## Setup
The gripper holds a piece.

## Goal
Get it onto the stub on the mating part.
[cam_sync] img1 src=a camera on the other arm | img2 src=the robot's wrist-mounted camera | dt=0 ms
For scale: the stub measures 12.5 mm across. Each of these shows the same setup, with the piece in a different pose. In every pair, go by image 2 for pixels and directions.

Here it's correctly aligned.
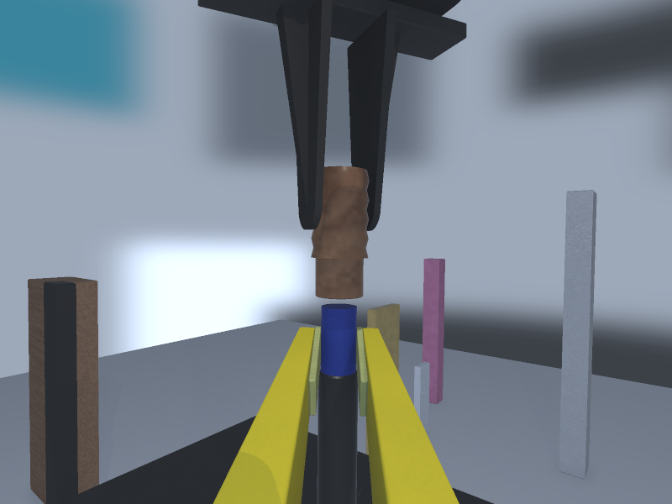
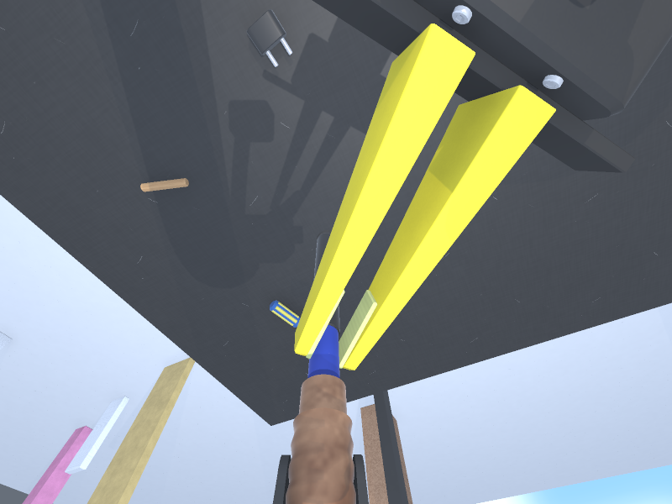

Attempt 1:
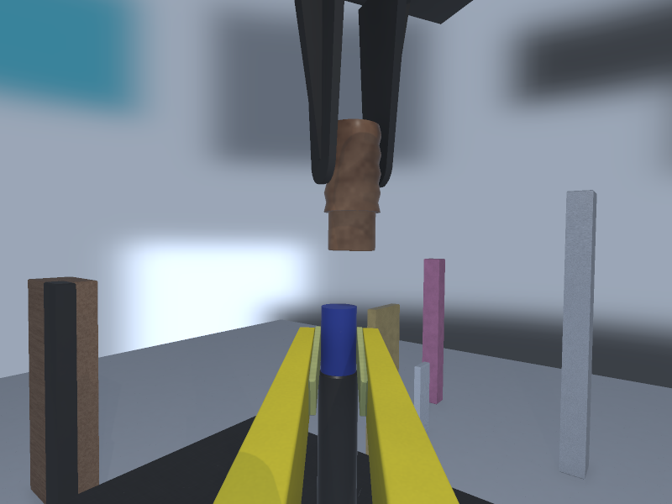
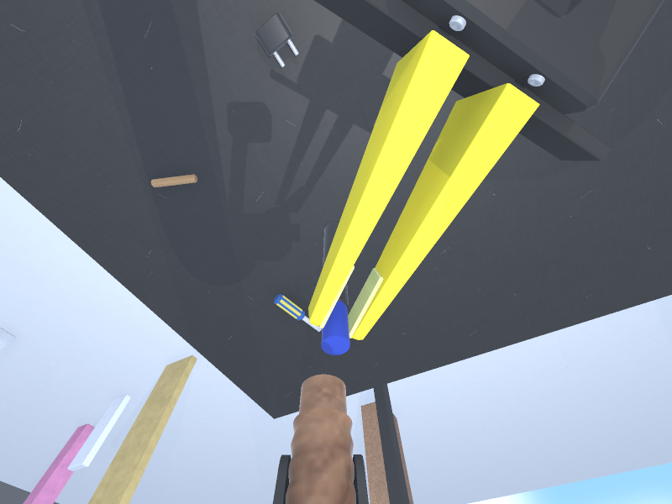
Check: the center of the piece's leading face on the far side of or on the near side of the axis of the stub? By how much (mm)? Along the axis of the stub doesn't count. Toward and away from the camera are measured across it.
far side, 0.3 mm
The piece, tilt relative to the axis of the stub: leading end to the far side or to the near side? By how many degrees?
0°
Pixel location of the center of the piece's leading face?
(323, 387)
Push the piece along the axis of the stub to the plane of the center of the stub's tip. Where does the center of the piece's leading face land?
(324, 346)
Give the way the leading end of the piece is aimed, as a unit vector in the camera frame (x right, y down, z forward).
[-0.02, -0.52, 0.85]

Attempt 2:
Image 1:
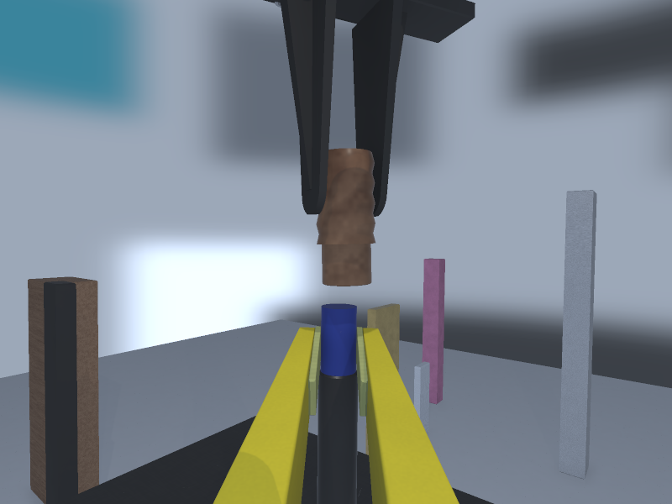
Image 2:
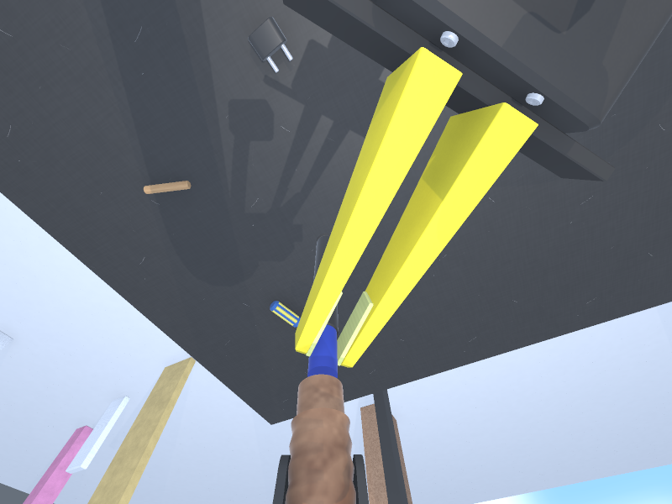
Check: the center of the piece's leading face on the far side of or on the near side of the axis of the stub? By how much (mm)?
near side, 4.8 mm
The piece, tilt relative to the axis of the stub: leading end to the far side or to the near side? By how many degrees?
0°
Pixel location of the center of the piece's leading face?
(320, 387)
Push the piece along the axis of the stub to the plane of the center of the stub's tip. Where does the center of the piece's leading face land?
(321, 368)
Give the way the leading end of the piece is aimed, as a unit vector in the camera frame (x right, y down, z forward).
[-0.05, -0.52, 0.85]

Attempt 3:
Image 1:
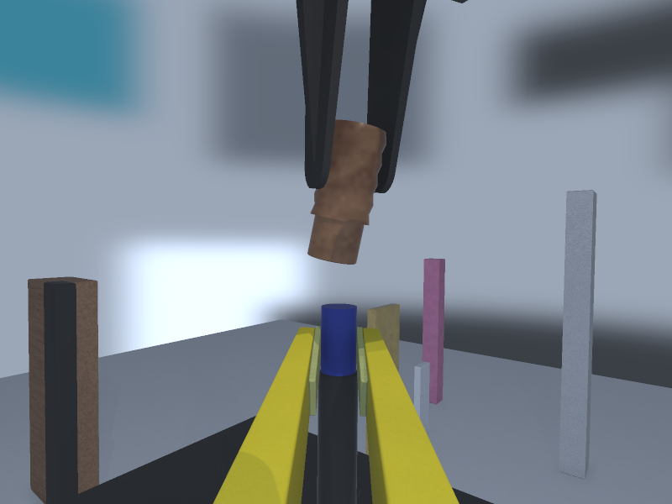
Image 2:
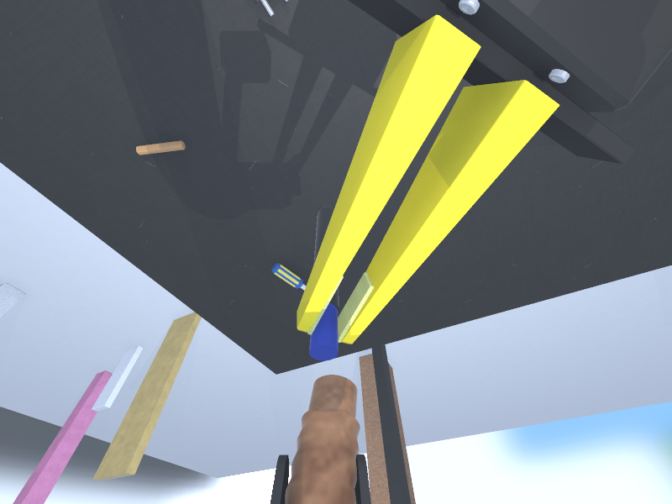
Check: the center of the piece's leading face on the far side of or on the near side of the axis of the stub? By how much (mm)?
near side, 3.9 mm
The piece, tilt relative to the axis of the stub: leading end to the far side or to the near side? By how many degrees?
far side, 9°
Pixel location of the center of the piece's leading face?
(335, 388)
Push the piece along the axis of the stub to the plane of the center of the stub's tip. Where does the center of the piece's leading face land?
(335, 348)
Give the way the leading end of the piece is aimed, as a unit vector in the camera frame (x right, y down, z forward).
[0.12, -0.51, 0.85]

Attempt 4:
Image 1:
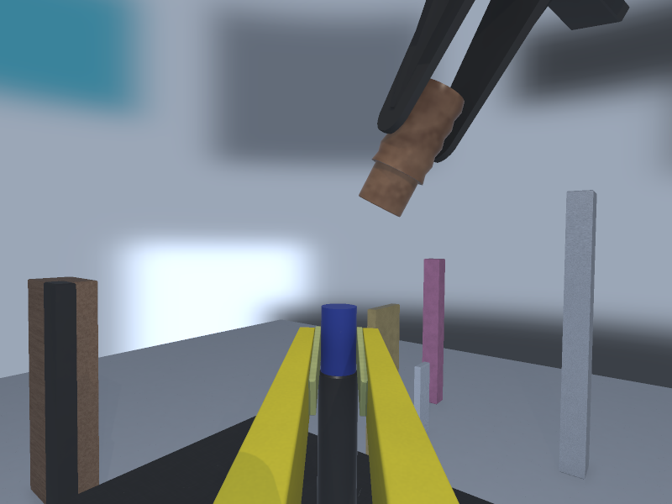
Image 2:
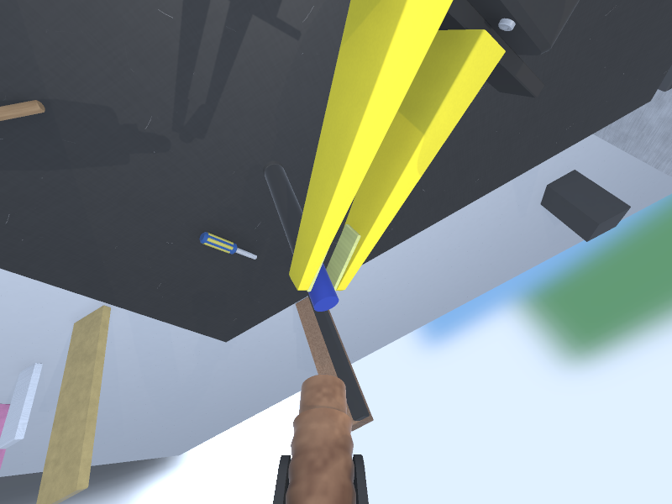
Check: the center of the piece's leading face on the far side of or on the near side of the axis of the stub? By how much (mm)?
near side, 5.7 mm
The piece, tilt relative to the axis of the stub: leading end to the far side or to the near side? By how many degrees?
far side, 23°
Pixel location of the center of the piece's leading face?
(323, 387)
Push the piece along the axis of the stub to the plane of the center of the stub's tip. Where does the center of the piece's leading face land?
(298, 308)
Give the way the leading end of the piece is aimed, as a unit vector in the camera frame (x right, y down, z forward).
[-0.02, -0.52, 0.85]

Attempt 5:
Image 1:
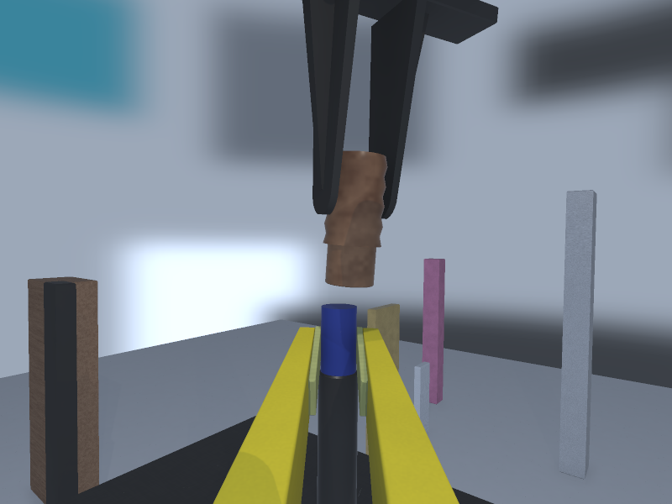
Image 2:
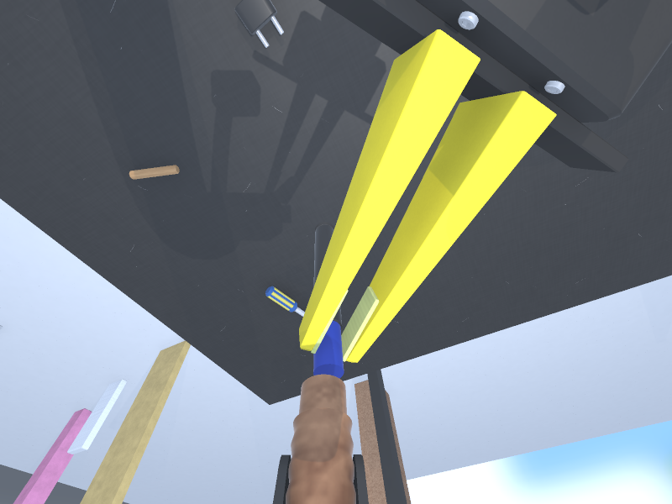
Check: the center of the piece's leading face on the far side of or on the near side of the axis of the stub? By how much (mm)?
near side, 3.5 mm
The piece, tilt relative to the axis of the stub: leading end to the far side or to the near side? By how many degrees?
far side, 4°
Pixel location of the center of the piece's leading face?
(323, 387)
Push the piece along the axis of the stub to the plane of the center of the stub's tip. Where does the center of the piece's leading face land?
(323, 368)
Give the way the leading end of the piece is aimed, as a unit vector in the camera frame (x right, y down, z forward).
[-0.02, -0.52, 0.85]
